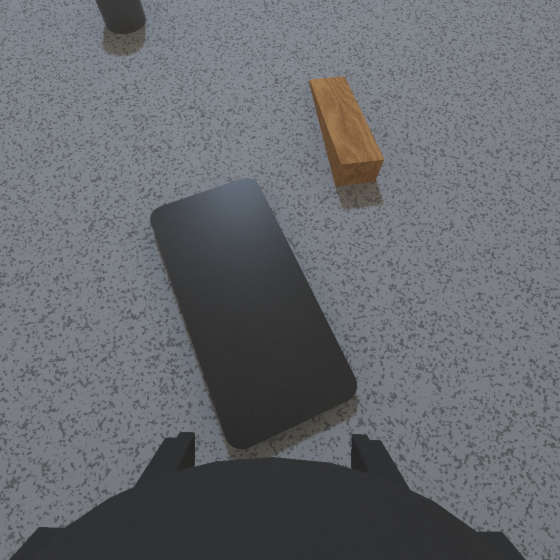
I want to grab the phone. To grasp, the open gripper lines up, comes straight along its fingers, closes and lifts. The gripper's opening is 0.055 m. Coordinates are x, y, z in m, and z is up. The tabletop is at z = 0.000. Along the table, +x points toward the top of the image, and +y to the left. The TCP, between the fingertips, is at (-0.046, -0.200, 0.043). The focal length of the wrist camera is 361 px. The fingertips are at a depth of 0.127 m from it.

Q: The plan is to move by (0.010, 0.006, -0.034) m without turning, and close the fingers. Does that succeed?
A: No

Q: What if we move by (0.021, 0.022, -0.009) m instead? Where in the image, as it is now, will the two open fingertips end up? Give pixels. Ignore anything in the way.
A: (148, 389) and (286, 390)

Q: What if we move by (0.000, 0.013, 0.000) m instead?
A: (158, 448) and (313, 450)

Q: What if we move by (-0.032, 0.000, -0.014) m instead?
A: (195, 546) and (349, 547)

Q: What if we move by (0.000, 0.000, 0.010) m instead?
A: (189, 450) and (356, 452)

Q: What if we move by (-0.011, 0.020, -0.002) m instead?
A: (135, 483) and (294, 484)

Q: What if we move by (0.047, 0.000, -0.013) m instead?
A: (211, 329) and (336, 331)
